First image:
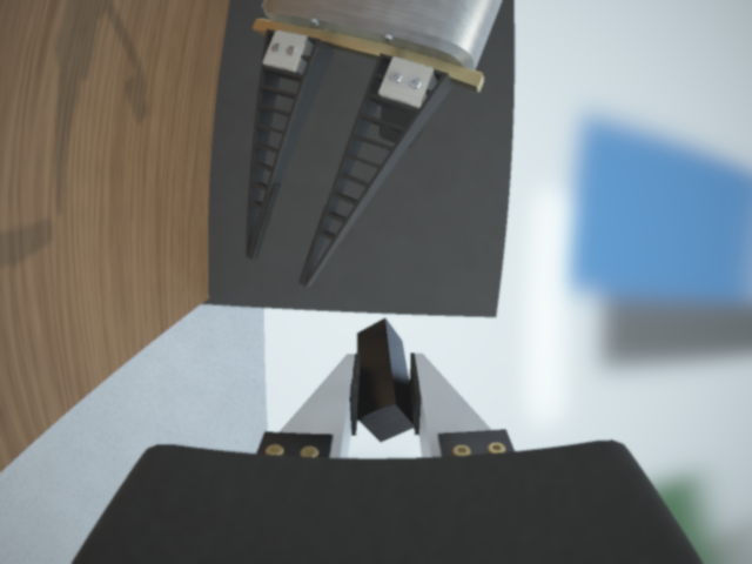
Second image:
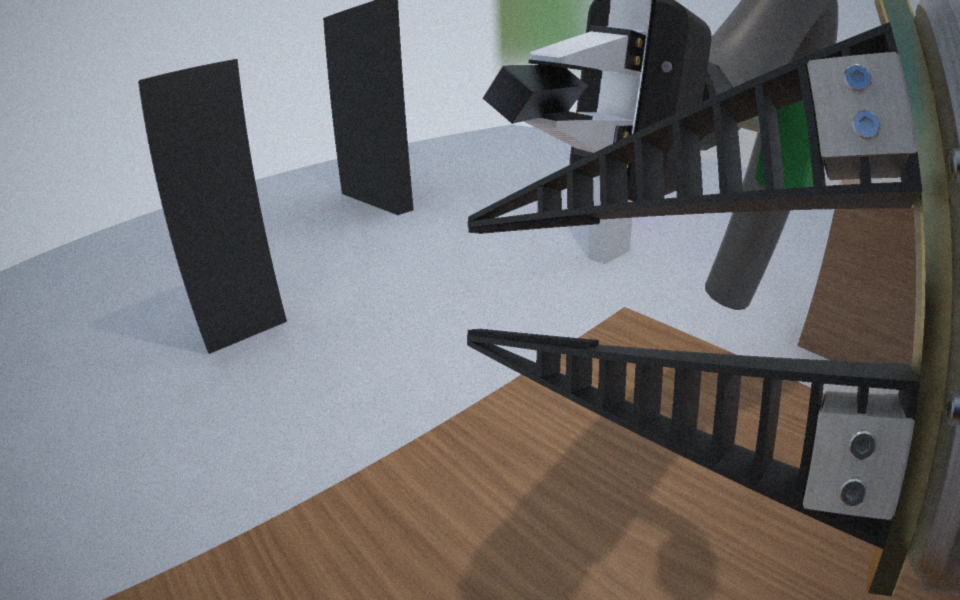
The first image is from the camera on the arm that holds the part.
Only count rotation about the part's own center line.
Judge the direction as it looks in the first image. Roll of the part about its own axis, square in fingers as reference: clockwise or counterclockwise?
Counterclockwise
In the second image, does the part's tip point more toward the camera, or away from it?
Toward
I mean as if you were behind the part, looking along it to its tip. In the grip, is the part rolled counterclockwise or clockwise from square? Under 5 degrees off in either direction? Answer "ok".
Counterclockwise
